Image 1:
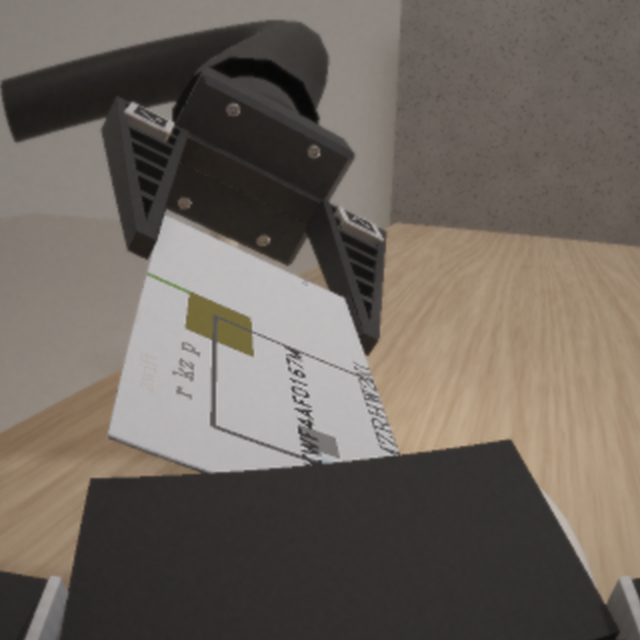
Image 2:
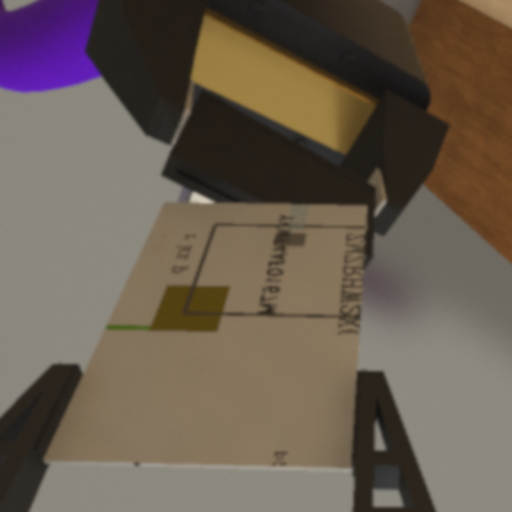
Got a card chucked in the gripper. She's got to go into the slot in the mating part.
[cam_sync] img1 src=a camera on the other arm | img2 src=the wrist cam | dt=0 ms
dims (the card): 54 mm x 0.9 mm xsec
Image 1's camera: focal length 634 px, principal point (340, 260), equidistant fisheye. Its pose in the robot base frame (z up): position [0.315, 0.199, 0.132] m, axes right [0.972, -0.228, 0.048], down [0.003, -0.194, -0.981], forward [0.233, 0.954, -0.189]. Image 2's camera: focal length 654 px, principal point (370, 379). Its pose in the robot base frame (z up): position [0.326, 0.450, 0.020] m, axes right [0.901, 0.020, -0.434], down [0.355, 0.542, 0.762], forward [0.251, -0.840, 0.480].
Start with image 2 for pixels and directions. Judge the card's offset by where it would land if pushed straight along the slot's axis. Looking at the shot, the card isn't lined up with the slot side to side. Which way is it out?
Left

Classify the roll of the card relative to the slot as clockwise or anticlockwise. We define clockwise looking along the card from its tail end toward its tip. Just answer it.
anticlockwise

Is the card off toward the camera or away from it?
toward

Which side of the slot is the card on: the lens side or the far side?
the lens side

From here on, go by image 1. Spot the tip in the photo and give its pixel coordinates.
(282, 497)

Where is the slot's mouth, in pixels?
(306, 483)

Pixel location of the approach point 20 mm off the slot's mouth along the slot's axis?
(292, 400)

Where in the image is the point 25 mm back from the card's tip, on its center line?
(270, 398)

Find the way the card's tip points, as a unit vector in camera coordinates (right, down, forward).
[0.16, 0.41, -0.90]

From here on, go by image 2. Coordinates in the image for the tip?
(265, 204)

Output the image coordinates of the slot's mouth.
(271, 218)

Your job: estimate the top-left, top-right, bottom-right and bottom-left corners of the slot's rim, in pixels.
(180, 170), (355, 259), (353, 262), (179, 174)

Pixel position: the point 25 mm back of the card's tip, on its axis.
(251, 260)

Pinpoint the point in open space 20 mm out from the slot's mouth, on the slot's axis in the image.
(261, 262)

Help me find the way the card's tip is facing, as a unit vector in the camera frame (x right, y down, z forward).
[0.03, -0.72, 0.70]

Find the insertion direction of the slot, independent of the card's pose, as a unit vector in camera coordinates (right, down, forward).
[0.03, -0.72, 0.70]

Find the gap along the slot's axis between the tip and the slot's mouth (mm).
2 mm

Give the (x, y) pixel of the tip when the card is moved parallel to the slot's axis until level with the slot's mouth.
(266, 201)

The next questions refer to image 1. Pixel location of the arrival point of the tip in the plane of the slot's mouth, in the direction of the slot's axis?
(283, 505)

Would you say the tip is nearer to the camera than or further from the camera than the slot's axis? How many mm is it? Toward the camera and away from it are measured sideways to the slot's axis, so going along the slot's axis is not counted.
further, 4 mm

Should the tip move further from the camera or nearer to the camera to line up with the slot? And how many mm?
nearer, 4 mm
